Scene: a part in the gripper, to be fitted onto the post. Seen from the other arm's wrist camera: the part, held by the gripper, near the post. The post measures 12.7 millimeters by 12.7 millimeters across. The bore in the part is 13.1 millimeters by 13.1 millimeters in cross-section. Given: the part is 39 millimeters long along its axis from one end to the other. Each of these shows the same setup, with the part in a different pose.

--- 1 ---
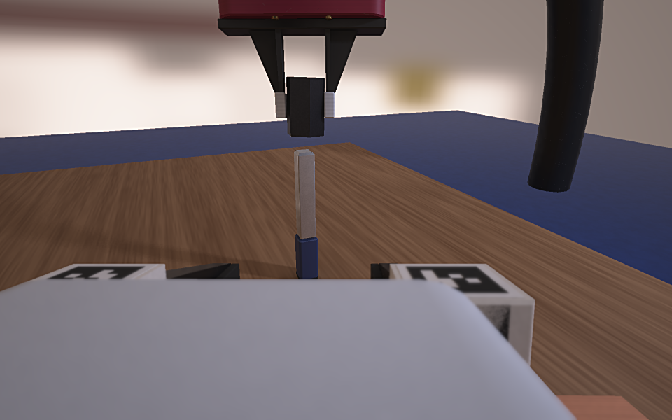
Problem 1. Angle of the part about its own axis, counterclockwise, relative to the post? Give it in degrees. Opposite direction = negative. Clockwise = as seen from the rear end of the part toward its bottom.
-4
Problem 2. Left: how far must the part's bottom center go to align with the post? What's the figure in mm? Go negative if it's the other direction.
1
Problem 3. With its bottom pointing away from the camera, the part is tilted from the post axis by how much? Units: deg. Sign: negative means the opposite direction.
-3
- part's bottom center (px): (305, 134)

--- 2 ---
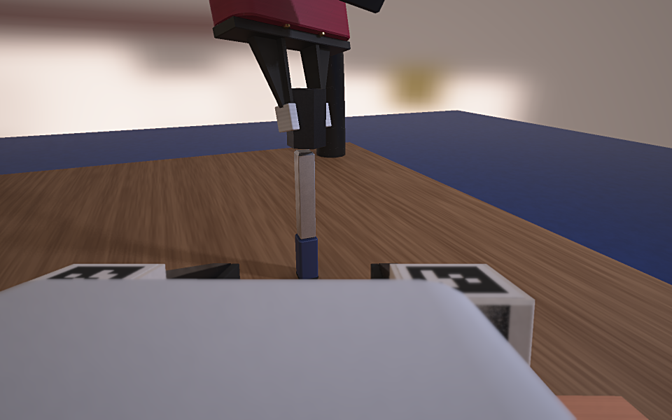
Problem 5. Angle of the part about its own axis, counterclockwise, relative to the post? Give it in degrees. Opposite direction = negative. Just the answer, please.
5
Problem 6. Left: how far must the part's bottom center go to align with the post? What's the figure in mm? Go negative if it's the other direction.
2
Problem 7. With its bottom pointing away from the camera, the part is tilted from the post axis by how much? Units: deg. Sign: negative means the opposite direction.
-3
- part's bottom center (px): (306, 146)

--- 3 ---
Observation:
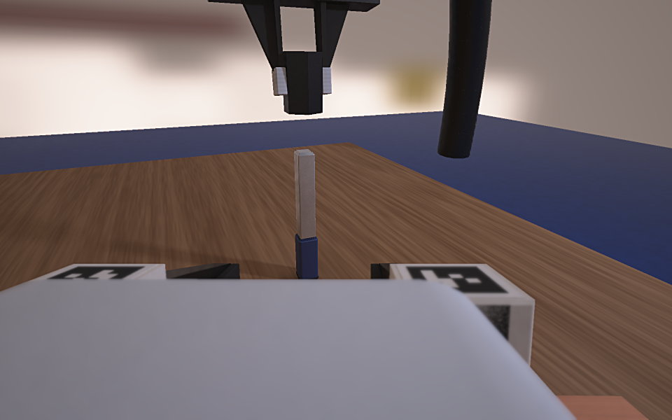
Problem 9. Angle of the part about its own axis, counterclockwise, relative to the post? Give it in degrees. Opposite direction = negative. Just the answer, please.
0
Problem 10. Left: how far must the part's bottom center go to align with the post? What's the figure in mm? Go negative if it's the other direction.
0
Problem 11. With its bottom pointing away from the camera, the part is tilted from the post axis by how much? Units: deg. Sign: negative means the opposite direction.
0
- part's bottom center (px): (303, 112)
